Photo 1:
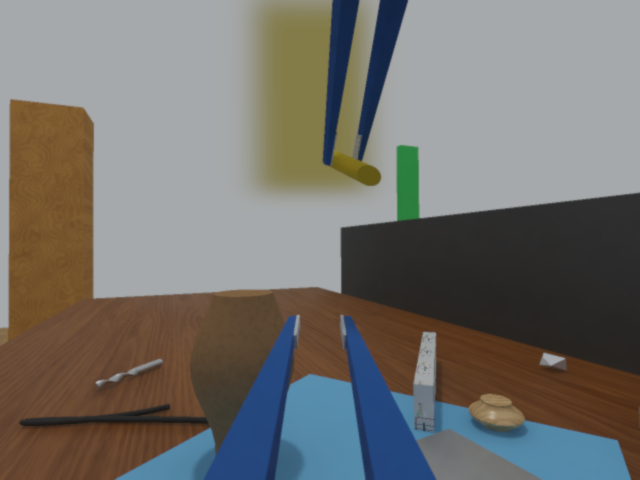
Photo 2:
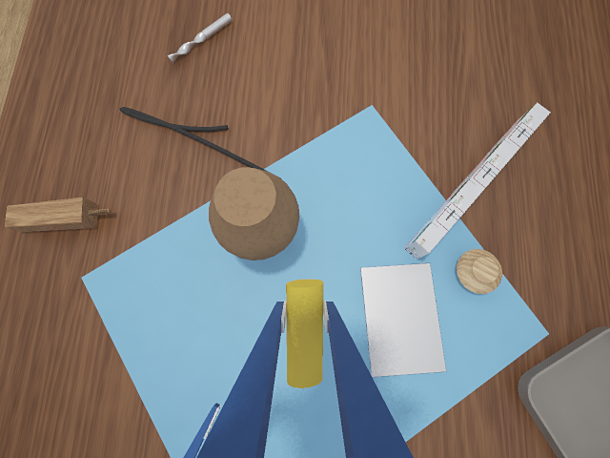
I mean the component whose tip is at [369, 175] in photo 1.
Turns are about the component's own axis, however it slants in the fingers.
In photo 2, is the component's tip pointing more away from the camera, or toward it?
away

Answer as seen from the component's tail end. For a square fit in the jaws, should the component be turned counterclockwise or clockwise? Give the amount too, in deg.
16° clockwise

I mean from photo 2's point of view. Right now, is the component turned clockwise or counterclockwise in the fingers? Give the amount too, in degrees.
16° counterclockwise

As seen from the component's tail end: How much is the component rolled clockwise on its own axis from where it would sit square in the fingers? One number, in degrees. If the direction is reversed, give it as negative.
-16
